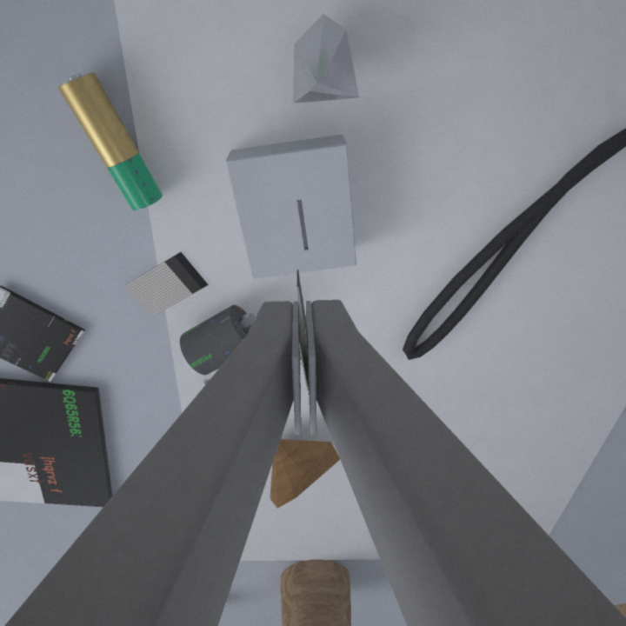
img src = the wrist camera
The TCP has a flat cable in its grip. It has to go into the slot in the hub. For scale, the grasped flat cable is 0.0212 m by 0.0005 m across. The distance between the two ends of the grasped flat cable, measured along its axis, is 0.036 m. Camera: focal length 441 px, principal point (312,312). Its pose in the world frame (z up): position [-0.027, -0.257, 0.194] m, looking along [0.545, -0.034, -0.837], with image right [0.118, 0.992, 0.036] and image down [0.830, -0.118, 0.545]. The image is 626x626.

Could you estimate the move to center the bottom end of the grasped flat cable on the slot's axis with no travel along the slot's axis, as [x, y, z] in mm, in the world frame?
[0.3, 1.2, 0.0]

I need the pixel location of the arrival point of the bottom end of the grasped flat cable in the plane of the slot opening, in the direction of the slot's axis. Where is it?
(300,225)

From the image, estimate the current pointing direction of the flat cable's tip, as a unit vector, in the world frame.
[0.00, 0.00, -1.00]

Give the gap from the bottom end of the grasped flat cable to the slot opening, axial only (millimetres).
60.2 mm

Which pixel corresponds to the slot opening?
(303,226)

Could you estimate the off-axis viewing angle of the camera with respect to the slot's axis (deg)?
22°

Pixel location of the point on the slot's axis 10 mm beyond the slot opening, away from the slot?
(303,235)

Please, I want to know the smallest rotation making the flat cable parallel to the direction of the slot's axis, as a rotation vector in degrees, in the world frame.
[0, 0, 0]

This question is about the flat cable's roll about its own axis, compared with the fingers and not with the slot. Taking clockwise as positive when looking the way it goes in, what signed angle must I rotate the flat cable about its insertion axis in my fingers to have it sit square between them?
7°

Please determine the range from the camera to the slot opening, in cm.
18.9 cm

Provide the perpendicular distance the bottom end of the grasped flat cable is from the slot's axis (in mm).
1.2 mm
